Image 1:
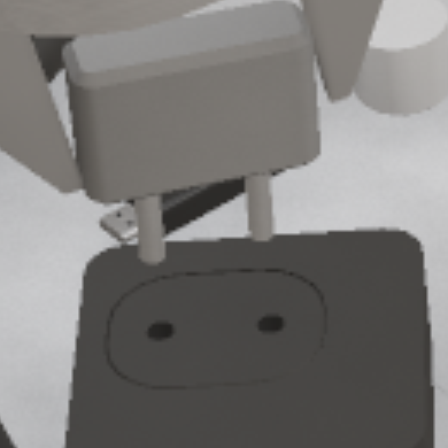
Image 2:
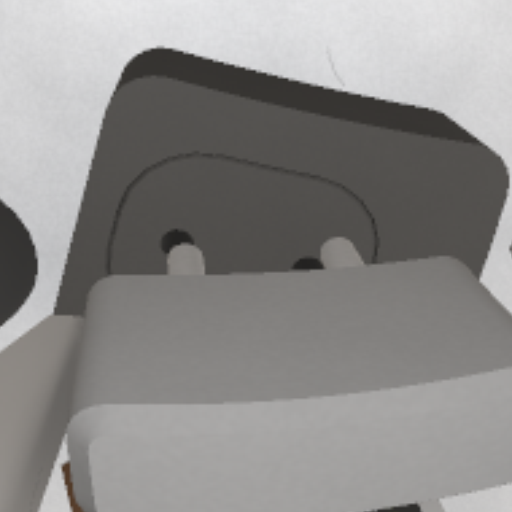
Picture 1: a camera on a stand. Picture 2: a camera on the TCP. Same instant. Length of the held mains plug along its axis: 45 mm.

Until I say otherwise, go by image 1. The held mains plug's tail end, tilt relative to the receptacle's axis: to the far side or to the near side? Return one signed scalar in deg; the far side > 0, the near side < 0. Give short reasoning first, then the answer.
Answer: If it were straight, the held mains plug would be seen about 51° from end-on
It's seen about 51° from end-on
Its tail end leans 51 - 51 = 0°
Answer: 0
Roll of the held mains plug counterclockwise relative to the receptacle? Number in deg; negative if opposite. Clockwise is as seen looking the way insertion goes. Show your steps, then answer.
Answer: Across its tip, its midline runs from x=141, y=260 to x=273, y=233
Matched to the receptacle, that would run from x=139, y=248 to x=275, y=244
So it's rolled about 15° counterclockwise
Answer: +15
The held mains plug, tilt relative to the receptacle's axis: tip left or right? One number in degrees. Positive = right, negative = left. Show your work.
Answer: Tip at x=207, y=246
30 mm back along its center line: x=194, y=106
If it were straight, that would be at x=187, y=107
The difference has a component of 7.1 px right
At about 6.08 px/mm, that's 7.1 / 6.08 = 1.2 mm
Its tail end leans asin(1.2 / 30) = 2° that way, so its tip points left
Answer: -2
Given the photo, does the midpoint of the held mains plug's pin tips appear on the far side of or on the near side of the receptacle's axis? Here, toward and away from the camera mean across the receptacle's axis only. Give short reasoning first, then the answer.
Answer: Image 1: tip at x=207, y=246, receptacle at x=215, y=327
Image 2: tip at x=261, y=255, receptacle at x=243, y=259
Let g be the gap along the axis, d the offset away from image 1's camera, and s the offset to the right in image 1
s ≈ 0.7 mm
In image 1 it looks 13.9 mm out along the axis: 0.76 g + 0.65 d = 13.9
In image 2 it looks -0.2 mm out along the axis: 0.42 g - 0.88 d + 0.23 s = -0.2
Solving: g = 12.7 mm, d = 6.5 mm
Answer: far side
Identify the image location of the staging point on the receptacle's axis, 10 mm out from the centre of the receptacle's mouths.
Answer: x=209, y=283
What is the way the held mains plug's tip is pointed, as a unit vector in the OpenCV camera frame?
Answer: [0.01, 0.78, 0.63]
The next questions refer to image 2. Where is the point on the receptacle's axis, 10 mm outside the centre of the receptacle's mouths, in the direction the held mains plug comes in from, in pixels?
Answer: x=248, y=288
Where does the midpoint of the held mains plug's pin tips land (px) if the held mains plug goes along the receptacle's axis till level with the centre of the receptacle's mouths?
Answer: x=253, y=219
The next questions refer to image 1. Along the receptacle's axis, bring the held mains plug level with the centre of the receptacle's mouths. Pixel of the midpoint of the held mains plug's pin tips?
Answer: x=216, y=303
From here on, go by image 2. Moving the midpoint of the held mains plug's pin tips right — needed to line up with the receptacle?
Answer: no
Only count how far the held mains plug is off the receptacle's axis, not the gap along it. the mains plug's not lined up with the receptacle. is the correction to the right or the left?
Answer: to the left
